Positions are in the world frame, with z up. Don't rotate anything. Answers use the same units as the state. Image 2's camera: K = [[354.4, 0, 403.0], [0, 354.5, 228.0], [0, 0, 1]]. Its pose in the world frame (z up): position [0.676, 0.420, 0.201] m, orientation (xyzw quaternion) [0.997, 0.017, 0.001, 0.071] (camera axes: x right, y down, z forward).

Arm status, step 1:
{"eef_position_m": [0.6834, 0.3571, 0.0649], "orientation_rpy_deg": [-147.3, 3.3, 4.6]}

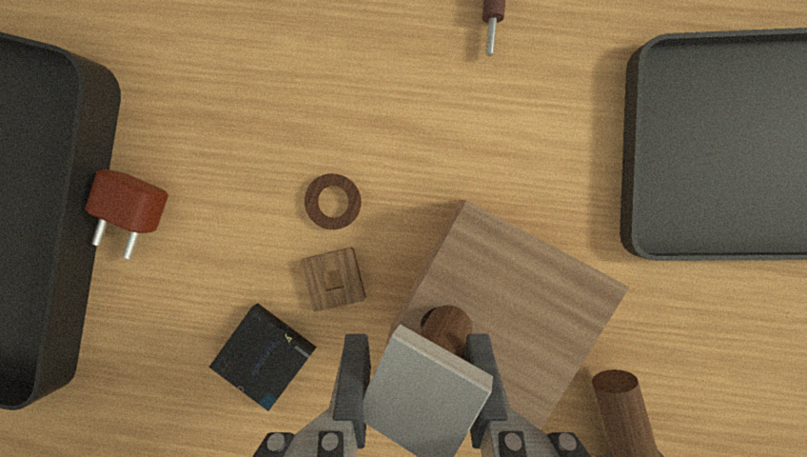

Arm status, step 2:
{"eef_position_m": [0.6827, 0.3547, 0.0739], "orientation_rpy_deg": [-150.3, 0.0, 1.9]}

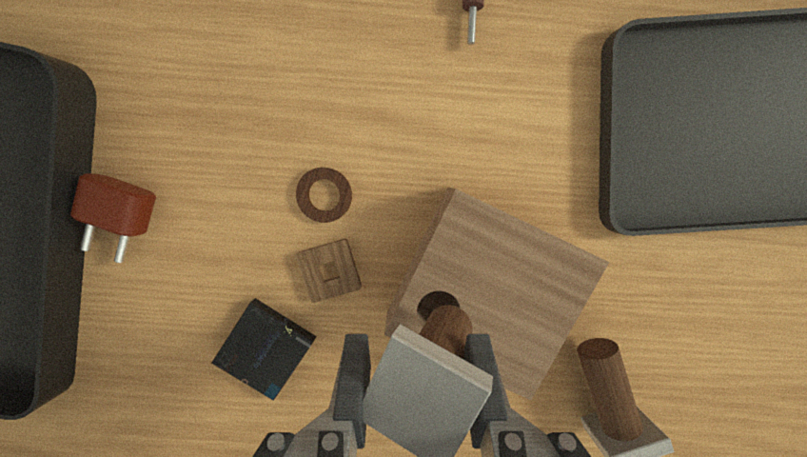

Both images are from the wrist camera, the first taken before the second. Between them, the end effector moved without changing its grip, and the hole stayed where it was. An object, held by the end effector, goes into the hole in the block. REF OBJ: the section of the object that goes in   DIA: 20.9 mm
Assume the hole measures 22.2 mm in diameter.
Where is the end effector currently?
[0.6827, 0.3547, 0.0739]
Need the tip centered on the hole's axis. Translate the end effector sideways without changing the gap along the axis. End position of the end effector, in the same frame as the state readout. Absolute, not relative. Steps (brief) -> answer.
Now at [0.6827, 0.3547, 0.0739]
Move by [-0.0038, 0.0016, 0.0000]
x: 0.6827 - 0.0038 = 0.6789
y: 0.3547 + 0.0016 = 0.3563
z: 0.0739 + 0.0000 = 0.0739
=> [0.6789, 0.3563, 0.0739]
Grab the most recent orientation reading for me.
[-150.3, 0.0, 1.9]
